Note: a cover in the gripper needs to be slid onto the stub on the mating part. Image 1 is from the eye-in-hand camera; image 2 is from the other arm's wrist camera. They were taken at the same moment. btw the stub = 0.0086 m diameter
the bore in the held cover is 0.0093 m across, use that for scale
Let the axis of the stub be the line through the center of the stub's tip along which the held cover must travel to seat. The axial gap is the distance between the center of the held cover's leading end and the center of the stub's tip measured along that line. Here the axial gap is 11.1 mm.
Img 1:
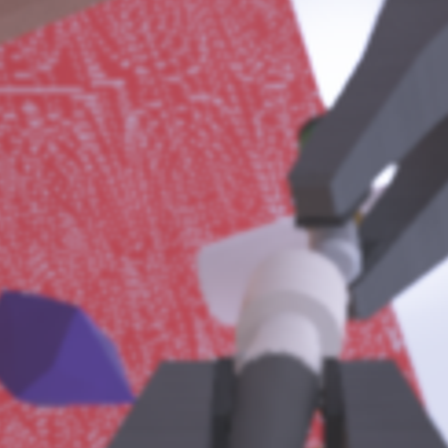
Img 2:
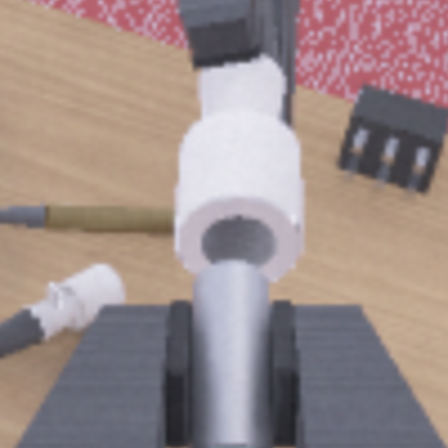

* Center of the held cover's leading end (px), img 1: (296, 294)
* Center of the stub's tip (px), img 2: (231, 278)
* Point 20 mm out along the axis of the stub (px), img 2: (231, 155)
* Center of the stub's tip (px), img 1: (335, 266)
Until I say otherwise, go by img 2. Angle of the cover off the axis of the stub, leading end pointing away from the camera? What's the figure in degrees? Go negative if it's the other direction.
-4.7
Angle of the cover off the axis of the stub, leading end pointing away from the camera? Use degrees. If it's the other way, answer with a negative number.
-4.7
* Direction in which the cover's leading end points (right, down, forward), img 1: [0.09, -0.36, 0.93]
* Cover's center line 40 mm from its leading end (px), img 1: (272, 418)
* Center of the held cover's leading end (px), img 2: (238, 244)
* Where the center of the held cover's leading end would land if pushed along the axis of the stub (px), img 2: (239, 315)
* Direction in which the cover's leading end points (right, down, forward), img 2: [0.00, 0.65, -0.76]
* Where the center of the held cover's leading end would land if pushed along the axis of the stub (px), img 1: (296, 268)
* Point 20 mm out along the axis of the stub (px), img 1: (339, 315)
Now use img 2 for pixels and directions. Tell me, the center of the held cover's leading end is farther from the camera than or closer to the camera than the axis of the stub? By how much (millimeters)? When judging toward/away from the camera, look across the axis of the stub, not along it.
Farther, 6 mm
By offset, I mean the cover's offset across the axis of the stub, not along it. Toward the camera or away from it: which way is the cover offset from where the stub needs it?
Away
